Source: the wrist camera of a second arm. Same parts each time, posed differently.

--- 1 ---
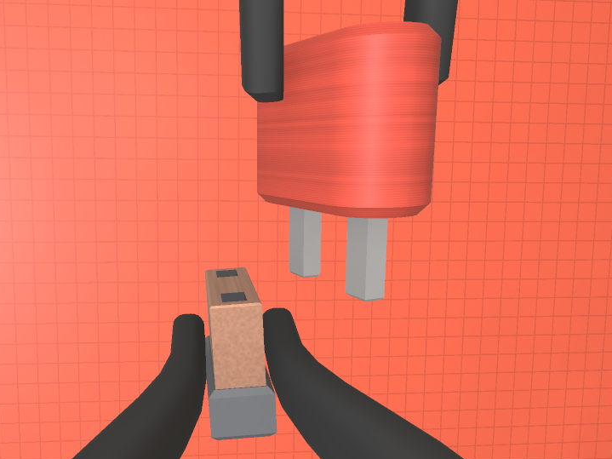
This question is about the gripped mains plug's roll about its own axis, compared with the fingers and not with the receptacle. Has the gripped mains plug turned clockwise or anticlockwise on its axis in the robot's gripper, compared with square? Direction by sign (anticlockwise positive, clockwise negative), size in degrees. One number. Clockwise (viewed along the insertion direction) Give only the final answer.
+19

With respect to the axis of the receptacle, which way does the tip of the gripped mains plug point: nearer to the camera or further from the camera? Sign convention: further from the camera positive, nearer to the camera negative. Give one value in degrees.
0
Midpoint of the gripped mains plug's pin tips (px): x=331, y=285
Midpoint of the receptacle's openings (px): x=229, y=284
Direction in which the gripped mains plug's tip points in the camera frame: [0.02, 0.97, 0.26]

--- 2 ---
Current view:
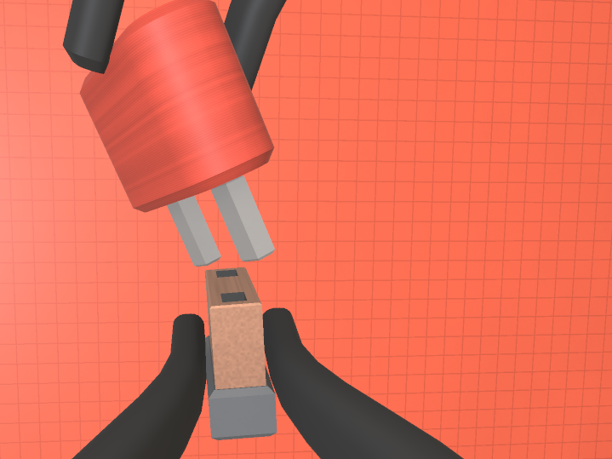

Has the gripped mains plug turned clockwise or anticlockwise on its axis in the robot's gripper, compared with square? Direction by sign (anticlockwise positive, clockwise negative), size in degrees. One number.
-6

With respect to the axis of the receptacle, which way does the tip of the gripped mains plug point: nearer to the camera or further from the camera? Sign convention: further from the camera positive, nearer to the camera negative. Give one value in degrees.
-2
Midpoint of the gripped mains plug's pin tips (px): x=231, y=260
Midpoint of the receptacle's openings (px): x=229, y=284
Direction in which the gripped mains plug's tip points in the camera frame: [0.40, 0.89, 0.21]

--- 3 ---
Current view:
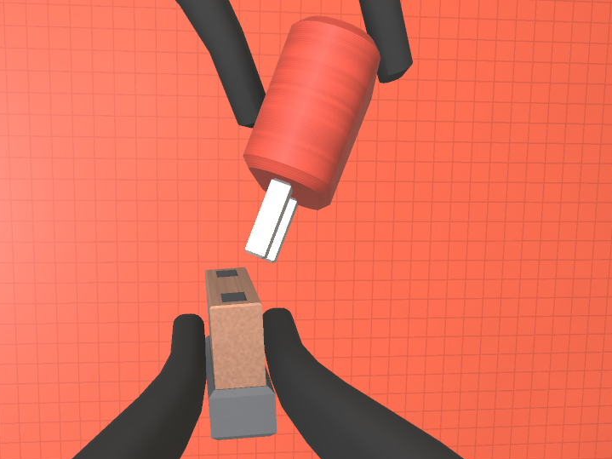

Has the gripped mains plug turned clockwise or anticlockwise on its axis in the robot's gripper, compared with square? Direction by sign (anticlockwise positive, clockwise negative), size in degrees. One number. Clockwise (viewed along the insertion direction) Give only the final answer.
+9

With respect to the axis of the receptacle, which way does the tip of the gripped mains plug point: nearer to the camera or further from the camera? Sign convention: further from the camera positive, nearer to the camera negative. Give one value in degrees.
-11
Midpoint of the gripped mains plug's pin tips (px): x=261, y=258
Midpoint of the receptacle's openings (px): x=229, y=284
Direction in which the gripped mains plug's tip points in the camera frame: [-0.35, 0.93, 0.09]

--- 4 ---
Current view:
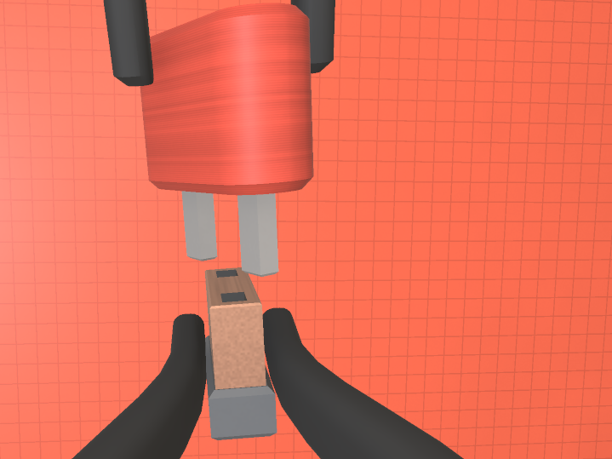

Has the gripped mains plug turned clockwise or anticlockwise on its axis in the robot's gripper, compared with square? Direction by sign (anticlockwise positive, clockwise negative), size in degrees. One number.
+29

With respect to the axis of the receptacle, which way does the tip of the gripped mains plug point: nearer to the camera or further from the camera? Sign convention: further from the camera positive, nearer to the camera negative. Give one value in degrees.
0
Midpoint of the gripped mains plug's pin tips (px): x=228, y=265
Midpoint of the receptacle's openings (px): x=229, y=284
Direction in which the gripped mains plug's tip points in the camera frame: [0.07, 0.96, 0.26]
